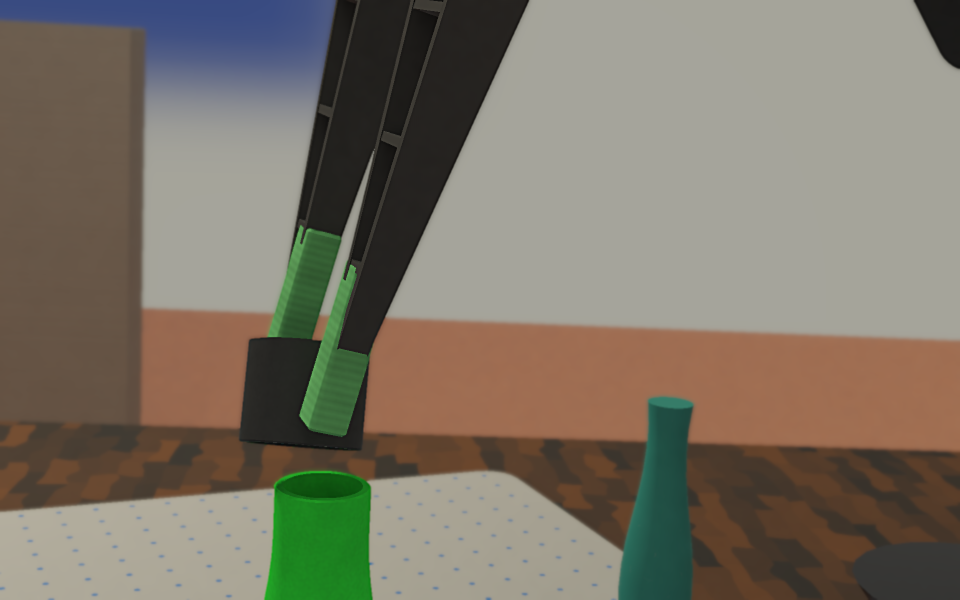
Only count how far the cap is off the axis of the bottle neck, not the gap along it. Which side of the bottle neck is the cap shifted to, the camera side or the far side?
The camera side, 1 mm.
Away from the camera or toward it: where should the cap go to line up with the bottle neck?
Away from it
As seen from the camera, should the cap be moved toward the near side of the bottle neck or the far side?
far
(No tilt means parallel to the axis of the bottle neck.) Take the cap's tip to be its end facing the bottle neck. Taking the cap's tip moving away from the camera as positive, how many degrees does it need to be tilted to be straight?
19°
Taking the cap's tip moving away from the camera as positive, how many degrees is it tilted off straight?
-19°
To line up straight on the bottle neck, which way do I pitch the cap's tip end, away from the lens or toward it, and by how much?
Away from the lens, 19°
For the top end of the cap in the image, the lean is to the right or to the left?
right
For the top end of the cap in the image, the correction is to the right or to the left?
left
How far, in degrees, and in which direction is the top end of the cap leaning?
3° to the right
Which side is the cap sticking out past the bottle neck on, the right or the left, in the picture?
left
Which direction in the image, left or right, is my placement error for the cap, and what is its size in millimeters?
Left, 4 mm
